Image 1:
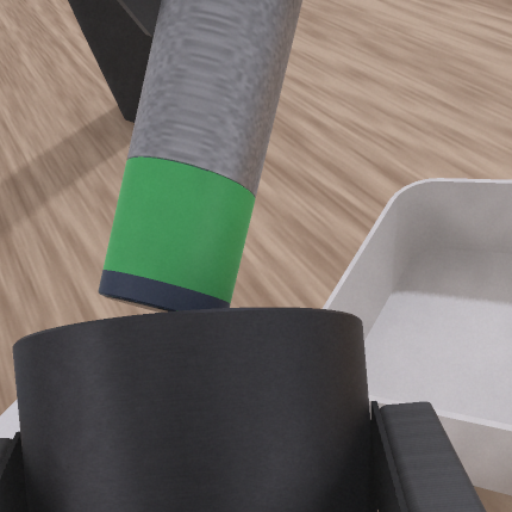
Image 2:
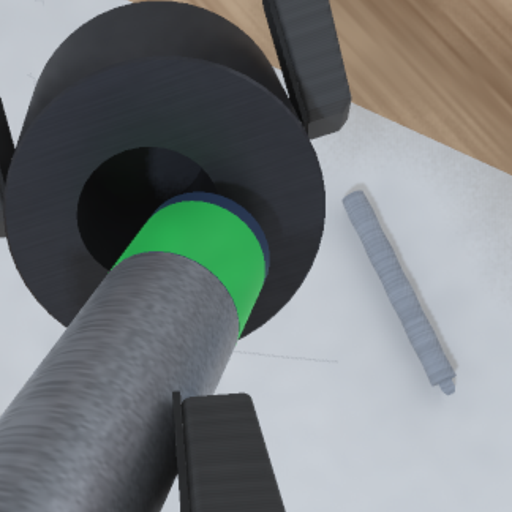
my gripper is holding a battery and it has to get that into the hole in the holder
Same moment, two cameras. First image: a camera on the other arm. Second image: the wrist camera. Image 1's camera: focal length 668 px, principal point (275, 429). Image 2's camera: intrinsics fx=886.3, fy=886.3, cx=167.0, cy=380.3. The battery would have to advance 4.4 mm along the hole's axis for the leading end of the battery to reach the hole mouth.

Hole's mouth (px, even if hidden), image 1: (205, 334)
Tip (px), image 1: (162, 311)
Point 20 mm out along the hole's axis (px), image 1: (191, 183)
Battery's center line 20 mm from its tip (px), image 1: (194, 170)
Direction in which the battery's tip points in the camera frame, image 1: [-0.24, 0.97, 0.10]
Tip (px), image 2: (206, 252)
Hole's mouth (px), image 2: (149, 217)
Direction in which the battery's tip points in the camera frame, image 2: [0.30, -0.56, 0.77]
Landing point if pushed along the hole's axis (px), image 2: (204, 239)
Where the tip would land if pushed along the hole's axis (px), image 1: (165, 342)

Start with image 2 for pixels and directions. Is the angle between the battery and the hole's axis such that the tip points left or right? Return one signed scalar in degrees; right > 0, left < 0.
19

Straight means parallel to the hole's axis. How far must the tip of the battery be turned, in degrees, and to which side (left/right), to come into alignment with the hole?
19 degrees, left

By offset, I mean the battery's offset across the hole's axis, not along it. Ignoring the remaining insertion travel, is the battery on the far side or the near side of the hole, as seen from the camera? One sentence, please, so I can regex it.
It is on the far side.

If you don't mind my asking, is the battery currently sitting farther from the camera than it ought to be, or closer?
farther

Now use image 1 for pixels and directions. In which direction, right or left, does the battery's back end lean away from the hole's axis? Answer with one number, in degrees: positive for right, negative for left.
18

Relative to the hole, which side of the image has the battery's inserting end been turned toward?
Left

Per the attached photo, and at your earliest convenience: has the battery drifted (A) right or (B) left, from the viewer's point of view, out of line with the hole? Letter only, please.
B

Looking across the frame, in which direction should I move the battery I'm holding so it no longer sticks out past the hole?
To the right.
